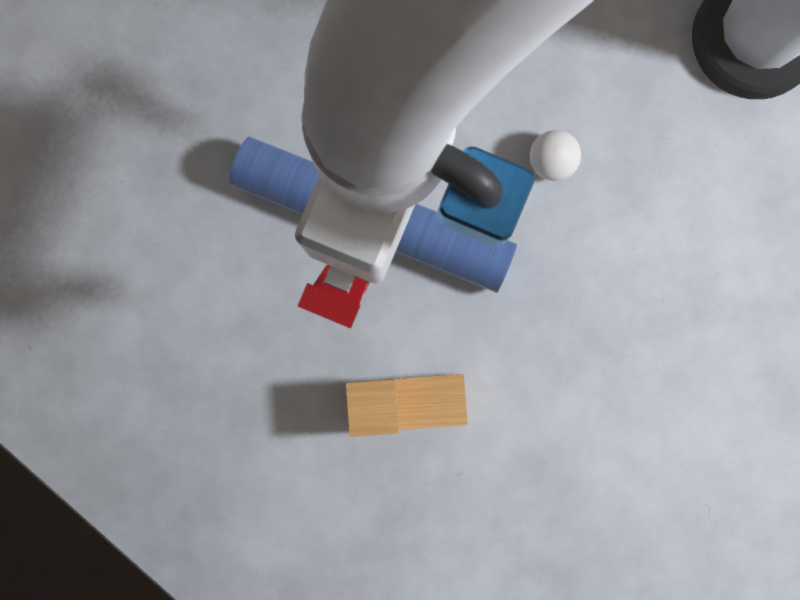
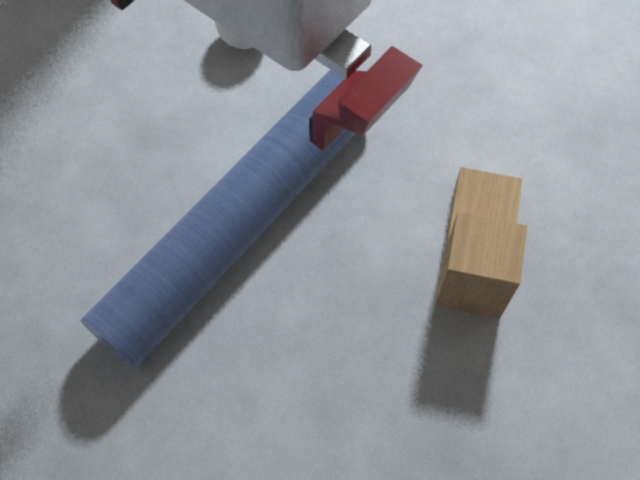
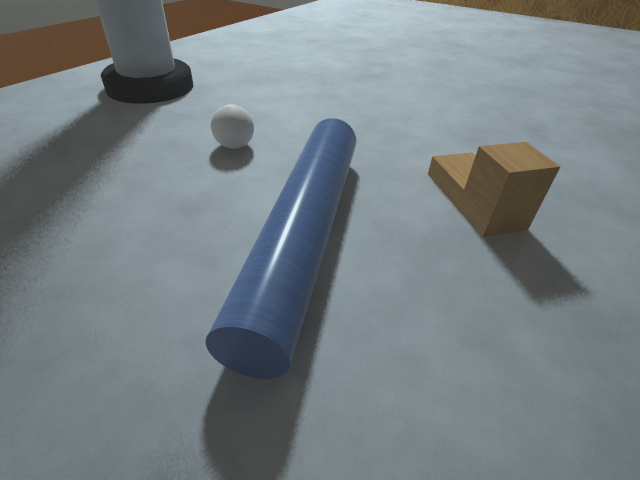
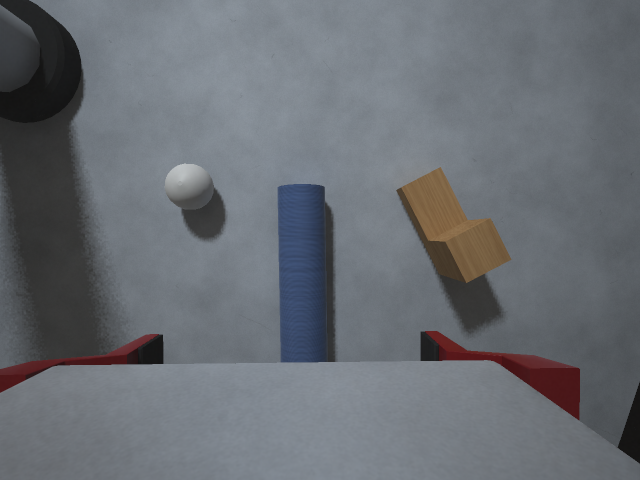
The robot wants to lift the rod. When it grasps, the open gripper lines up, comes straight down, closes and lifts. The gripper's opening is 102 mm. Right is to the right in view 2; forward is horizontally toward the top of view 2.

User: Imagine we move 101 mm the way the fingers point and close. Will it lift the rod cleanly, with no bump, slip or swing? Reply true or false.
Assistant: false
